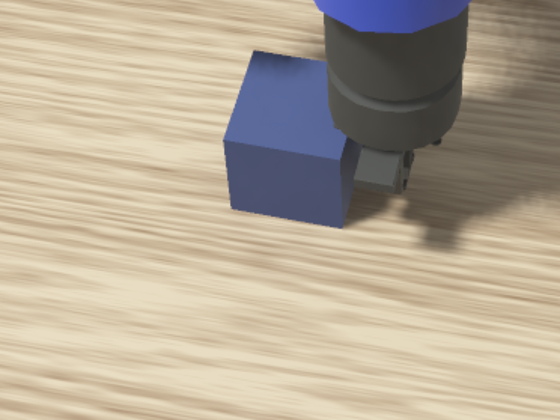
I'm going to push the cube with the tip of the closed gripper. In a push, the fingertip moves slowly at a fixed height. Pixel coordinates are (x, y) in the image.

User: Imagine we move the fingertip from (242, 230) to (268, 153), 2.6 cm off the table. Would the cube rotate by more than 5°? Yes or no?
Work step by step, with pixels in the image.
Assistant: In the image, it goes mostly up.
The center of mass is at (298, 139).
The push's line passes left of the center of mass.
Pushing up, left of the center of mass, turns it clockwise.
Answer: Yes
